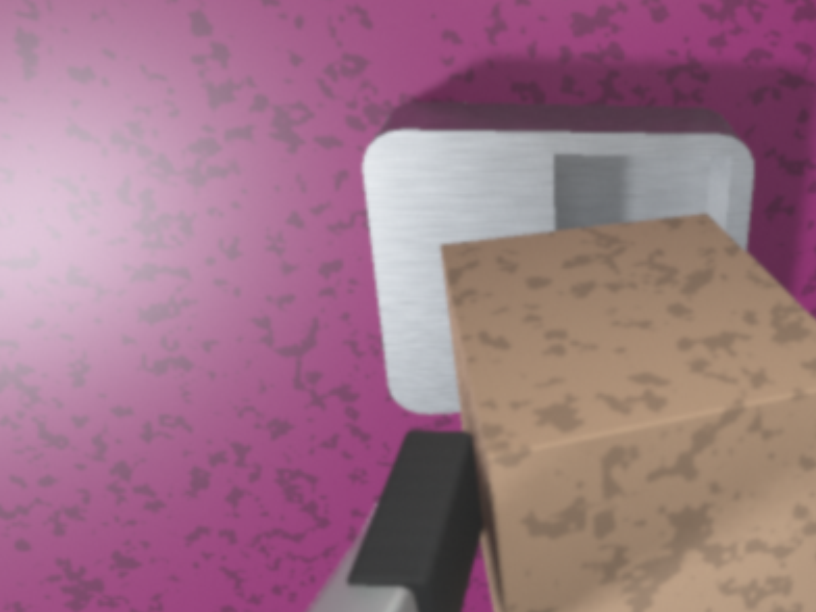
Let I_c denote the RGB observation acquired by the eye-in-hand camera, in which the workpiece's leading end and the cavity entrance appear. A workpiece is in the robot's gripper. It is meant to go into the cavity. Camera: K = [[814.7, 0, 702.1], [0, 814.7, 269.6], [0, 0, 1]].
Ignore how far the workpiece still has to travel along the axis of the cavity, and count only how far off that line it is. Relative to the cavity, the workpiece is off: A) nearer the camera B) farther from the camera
A

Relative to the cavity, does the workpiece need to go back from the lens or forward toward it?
Back from the lens, 16.3 mm.

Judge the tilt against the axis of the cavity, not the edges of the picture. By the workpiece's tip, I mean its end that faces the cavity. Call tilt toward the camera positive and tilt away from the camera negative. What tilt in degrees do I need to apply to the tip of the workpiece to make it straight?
-2°

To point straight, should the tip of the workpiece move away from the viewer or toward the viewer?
away

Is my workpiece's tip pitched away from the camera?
No.

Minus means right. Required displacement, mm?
-16.5 mm

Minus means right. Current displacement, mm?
16.5 mm

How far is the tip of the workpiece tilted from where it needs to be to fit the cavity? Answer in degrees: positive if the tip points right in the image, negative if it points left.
-11°

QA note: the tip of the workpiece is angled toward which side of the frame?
Left

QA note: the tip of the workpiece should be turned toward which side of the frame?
Right

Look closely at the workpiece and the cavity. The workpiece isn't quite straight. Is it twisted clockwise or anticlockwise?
anticlockwise

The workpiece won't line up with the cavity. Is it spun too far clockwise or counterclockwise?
It's spun 2° too far counterclockwise.

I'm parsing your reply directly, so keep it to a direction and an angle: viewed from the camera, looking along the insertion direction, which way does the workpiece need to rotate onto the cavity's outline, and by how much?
clockwise 2°
